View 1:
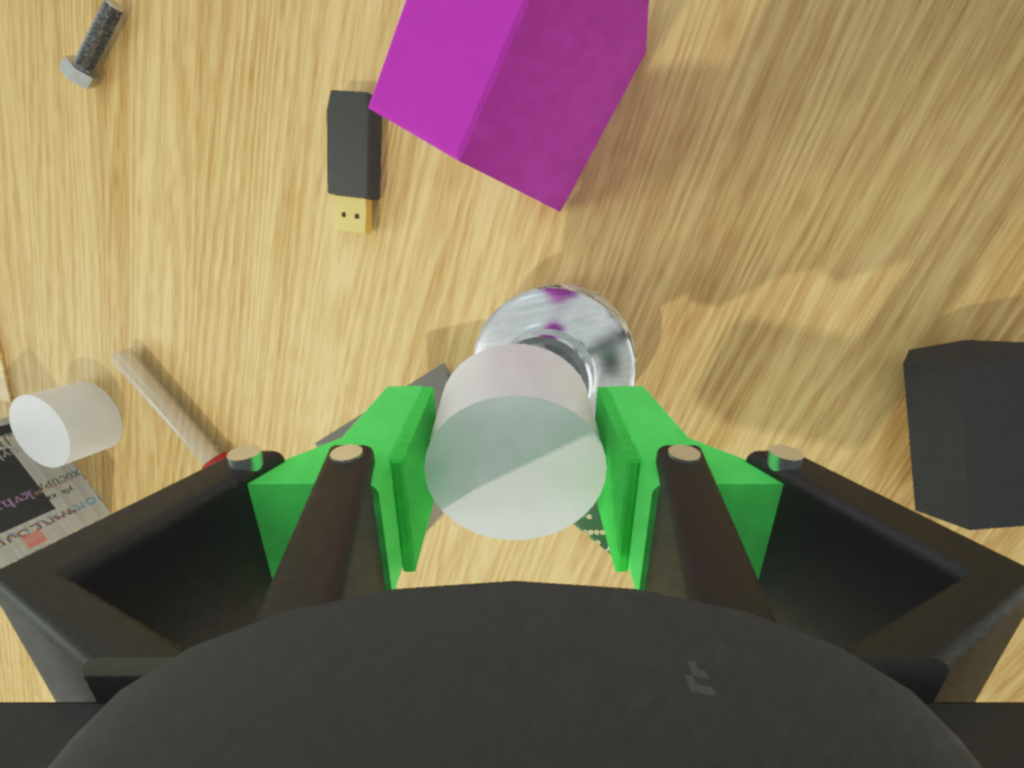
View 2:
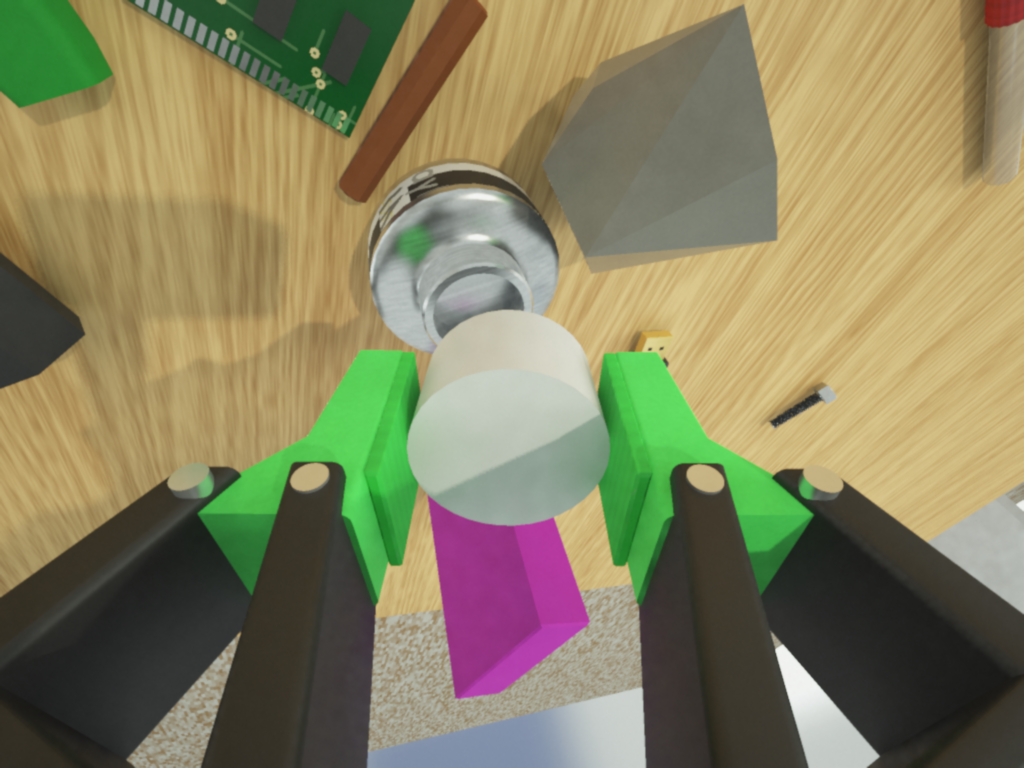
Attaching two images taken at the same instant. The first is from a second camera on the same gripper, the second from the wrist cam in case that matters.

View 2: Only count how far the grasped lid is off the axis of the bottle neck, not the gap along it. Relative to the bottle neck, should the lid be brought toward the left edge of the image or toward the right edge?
It should be brought toward the left edge.

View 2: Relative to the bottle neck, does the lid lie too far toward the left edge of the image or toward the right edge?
It lies too far toward the right edge.

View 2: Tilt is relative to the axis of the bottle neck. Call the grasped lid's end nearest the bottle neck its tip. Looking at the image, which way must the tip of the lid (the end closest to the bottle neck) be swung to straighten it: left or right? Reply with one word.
left

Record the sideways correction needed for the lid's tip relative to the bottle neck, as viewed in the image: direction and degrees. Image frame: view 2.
Left, 10°

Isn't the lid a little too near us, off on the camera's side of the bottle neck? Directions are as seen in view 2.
No

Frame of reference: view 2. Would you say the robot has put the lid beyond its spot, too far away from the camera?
Yes

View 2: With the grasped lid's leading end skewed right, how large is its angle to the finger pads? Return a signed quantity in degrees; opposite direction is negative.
0

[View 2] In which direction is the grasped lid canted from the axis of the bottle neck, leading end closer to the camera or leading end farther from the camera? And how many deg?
Farther, 15°

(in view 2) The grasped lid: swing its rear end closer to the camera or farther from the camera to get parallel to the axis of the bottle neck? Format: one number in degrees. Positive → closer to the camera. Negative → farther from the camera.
-15
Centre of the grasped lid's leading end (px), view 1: [515, 411]
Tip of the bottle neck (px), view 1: [541, 383]
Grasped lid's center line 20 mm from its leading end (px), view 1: [515, 463]
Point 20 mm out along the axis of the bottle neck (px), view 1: [526, 405]
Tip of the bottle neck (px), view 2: [479, 314]
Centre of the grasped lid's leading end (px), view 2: [509, 385]
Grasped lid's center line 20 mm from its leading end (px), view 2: [508, 443]
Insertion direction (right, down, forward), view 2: [-0.25, -0.68, 0.69]
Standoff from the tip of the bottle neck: 26 mm
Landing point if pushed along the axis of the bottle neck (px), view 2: [484, 315]
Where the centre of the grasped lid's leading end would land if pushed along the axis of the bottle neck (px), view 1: [537, 382]
